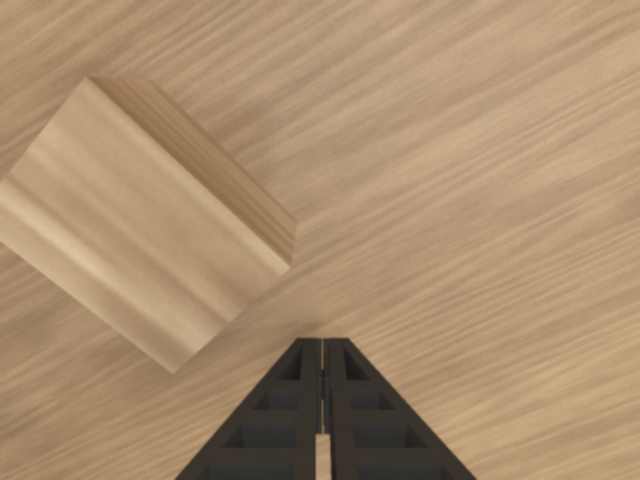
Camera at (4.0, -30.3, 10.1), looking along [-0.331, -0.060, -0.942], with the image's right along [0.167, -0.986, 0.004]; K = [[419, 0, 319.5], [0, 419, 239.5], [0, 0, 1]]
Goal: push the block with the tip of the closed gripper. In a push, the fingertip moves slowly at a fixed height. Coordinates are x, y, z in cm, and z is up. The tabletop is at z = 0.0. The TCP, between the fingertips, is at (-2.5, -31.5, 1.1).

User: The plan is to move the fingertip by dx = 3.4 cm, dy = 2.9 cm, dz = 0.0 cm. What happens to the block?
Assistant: It slides, and turns counterclockwise by about 15° (seen from above).
